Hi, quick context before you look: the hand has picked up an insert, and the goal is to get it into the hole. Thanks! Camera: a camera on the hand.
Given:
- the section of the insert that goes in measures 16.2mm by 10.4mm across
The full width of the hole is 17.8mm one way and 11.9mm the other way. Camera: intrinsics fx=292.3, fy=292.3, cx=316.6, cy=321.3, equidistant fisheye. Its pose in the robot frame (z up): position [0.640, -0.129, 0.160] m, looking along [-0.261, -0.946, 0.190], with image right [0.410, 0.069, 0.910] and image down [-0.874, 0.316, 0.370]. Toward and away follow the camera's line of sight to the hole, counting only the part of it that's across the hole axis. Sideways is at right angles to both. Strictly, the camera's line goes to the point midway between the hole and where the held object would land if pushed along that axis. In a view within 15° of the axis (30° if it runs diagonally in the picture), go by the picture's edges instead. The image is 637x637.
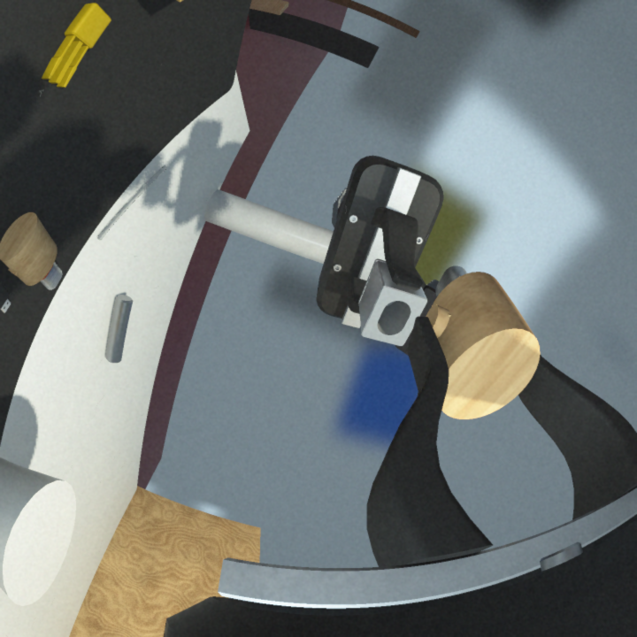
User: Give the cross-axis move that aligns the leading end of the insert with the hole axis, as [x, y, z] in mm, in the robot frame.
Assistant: [-24.1, -8.3, -11.4]
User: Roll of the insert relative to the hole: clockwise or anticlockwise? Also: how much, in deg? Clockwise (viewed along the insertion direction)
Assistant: clockwise, 2.3°
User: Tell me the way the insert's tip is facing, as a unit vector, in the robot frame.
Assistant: [0.35, -0.93, 0.13]
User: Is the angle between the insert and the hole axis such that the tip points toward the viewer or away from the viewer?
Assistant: away
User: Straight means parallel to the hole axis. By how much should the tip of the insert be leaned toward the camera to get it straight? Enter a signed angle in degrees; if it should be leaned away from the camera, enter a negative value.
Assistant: 5.0°
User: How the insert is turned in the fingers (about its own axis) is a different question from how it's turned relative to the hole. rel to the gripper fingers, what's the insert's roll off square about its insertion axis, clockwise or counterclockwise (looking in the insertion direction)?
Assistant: clockwise
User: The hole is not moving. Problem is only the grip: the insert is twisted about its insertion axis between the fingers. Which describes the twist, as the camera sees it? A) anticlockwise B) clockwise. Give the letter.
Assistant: B
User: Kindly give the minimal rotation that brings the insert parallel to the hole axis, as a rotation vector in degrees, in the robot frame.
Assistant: [7, 2, -2]
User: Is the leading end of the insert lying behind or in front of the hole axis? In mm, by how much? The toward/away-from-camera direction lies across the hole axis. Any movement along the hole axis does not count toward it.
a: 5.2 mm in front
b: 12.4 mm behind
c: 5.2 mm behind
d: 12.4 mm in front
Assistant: a
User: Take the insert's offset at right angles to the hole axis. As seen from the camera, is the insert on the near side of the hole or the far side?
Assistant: near
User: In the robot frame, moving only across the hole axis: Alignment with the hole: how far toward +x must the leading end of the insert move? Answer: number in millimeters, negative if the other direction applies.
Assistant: -24.1
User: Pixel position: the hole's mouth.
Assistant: [393, 318]
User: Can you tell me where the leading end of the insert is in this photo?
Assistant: [451, 283]
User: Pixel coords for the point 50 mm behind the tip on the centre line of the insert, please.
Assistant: [485, 370]
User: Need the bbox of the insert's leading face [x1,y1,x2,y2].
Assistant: [436, 266, 466, 299]
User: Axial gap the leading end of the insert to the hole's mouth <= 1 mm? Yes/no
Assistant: yes
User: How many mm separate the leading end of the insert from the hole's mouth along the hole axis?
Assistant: 0.8 mm
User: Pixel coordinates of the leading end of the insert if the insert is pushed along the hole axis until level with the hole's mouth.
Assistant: [450, 282]
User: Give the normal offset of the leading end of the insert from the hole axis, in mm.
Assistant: 28.0 mm
